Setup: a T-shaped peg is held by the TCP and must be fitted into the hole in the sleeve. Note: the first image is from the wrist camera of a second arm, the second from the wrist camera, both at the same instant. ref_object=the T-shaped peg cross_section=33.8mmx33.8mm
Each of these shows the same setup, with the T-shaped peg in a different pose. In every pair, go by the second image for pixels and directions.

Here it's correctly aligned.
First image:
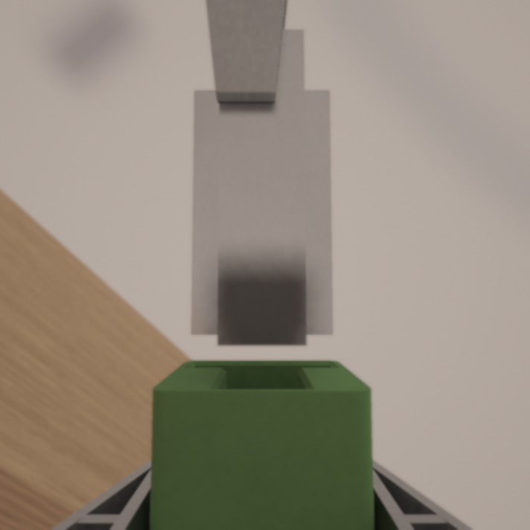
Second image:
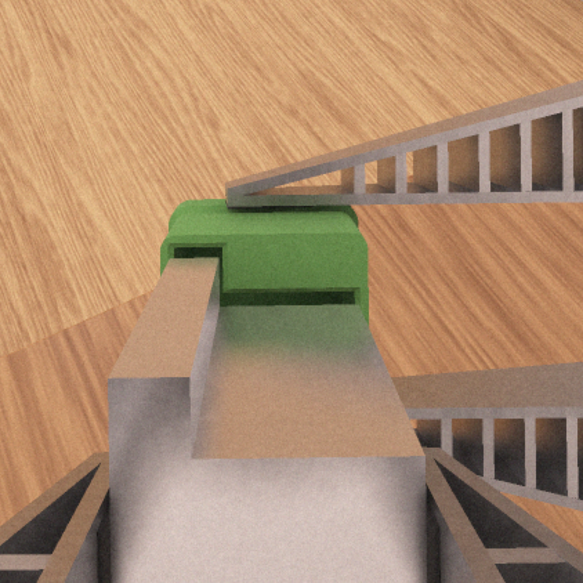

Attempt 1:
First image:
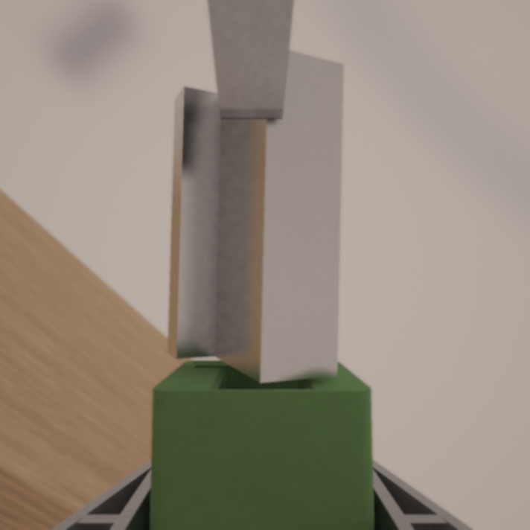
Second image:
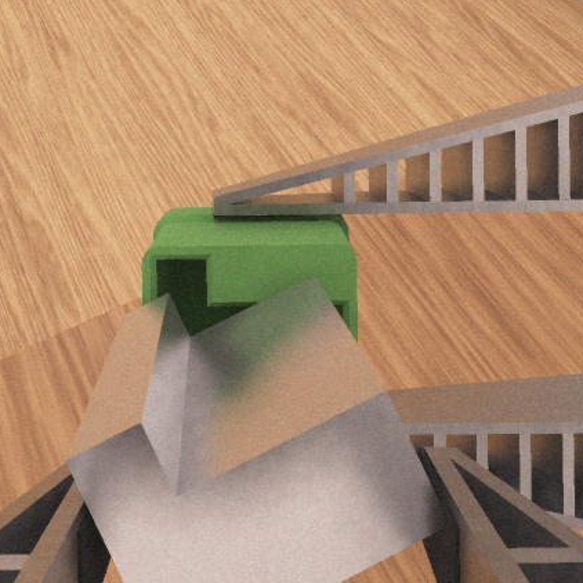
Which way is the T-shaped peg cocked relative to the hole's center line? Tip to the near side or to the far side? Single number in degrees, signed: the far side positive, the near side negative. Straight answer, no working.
2

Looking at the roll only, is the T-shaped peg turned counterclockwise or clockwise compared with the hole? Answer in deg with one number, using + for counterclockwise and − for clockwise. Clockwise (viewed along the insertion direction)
25

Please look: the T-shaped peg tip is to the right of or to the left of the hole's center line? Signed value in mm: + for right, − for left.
0

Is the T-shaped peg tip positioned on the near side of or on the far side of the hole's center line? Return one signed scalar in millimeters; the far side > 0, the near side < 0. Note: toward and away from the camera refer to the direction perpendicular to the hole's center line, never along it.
0
